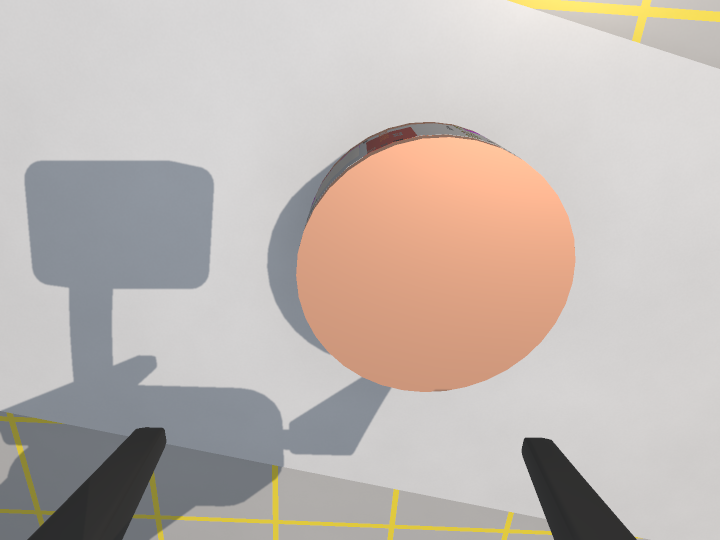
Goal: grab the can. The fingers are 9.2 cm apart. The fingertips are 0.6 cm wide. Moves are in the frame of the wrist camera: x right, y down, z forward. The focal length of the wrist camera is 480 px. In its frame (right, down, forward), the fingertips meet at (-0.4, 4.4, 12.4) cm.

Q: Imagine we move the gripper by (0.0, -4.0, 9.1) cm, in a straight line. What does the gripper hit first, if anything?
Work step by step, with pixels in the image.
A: Path of the gripper's tip: (345, 440) to (350, 278)
Height above the table: 7.3 cm to -2.6 cm
After 3.8 cm, a finger hits the can at (503, 356).
Answer: The can

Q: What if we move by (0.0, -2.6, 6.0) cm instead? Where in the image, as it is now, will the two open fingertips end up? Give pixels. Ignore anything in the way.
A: (229, 312) and (469, 319)

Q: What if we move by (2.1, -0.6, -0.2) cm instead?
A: (245, 412) and (605, 422)

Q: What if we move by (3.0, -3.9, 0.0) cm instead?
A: (282, 284) and (637, 295)

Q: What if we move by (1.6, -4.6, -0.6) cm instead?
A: (220, 255) and (593, 267)

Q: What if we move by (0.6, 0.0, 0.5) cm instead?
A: (197, 429) and (540, 438)

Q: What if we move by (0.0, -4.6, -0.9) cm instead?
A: (150, 253) and (534, 265)

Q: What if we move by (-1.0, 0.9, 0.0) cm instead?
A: (125, 470) and (483, 479)

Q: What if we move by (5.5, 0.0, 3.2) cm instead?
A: (377, 401) and (660, 409)
